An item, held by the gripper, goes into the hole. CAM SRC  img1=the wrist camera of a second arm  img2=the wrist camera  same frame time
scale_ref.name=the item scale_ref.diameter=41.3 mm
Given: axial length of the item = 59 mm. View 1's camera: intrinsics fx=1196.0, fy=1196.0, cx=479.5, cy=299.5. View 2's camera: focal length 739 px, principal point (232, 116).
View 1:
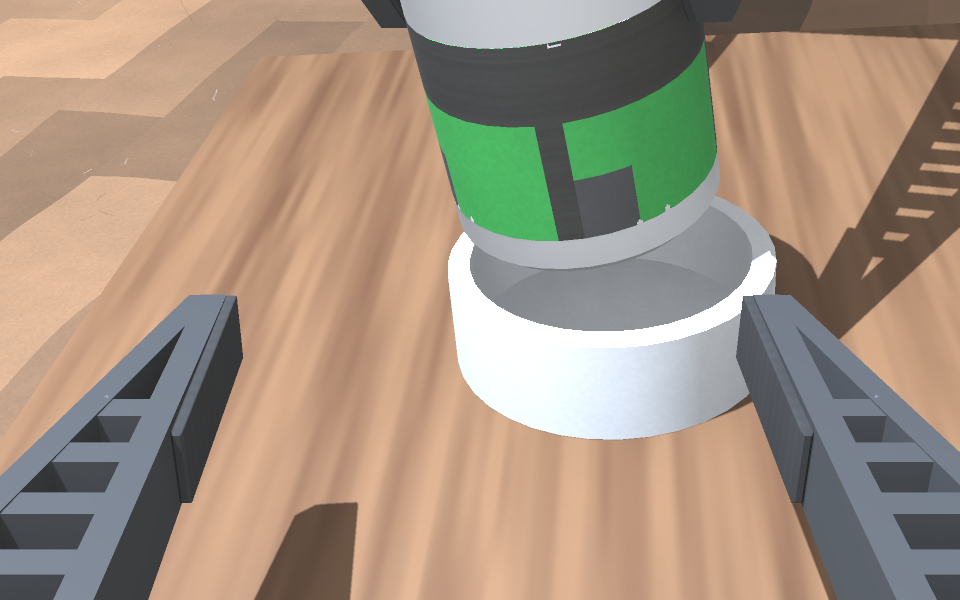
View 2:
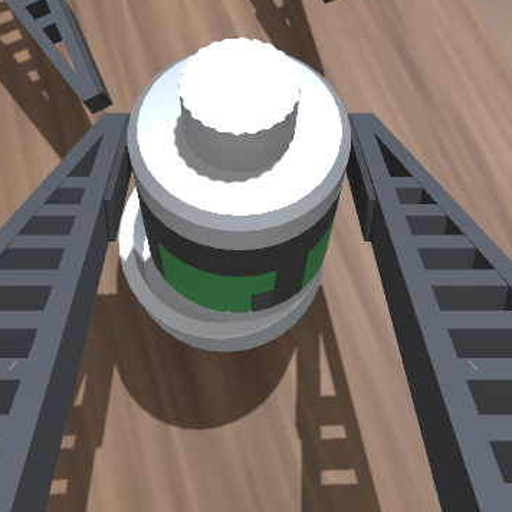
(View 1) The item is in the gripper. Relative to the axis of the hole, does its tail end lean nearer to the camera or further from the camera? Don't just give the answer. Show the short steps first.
If it were straight, the item would be seen about 62° from end-on
It's seen about 57° from end-on
Its tail end leans 62 - 57 = 5° nearer to the camera, so its bottom points further from the camera
Answer: Nearer
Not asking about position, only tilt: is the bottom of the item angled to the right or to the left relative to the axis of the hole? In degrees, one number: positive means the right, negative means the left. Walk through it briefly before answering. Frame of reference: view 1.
Bottom at (589, 199)
30 mm back along its center line: (556, 26)
If it were straight, that would be at (580, 16)
The difference has a component of 24.8 px to the left
At about 6.95 px/mm, that's 24.8 / 6.95 = 3.6 mm
Its tail end leans asin(3.6 / 30) = 7° that way, so its bottom points to the right
Answer: +7
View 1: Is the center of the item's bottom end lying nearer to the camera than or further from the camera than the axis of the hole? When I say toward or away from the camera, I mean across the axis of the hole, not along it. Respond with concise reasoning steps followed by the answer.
View 1: bottom at (589, 199), hole at (609, 252)
View 2: bottom at (237, 238), hole at (221, 231)
Let g be the gap along the axis, d the offset away from view 1's camera, and s the offset to the right in view 1
s ≈ -2.8 mm
In view 1 it looks 8.6 mm out along the axis: 0.86 g + 0.51 d = 8.6
In view 2 it looks -2.6 mm out along the axis: 0.34 g - 0.94 d - 0.07 s = -2.6
Solving: g = 6.8 mm, d = 5.4 mm
Answer: Further
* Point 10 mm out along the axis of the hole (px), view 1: (607, 196)
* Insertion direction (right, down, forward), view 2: [0.08, 0.46, 0.88]
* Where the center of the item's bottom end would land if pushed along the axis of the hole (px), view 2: (239, 247)
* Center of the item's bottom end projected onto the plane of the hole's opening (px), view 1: (590, 236)
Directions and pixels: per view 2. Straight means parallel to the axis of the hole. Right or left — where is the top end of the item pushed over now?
It is pushed over to the right.
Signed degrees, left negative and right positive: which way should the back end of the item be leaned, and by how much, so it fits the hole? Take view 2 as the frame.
-6°
